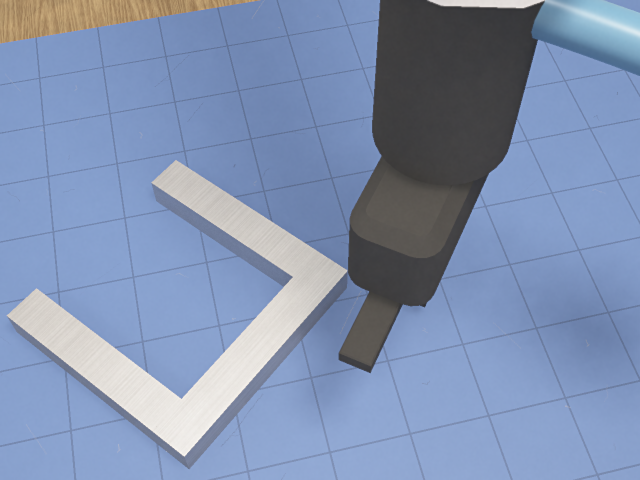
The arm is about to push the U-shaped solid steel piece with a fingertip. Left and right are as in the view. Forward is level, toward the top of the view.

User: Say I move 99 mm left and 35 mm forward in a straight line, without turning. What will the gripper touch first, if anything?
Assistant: The U-shaped solid steel piece
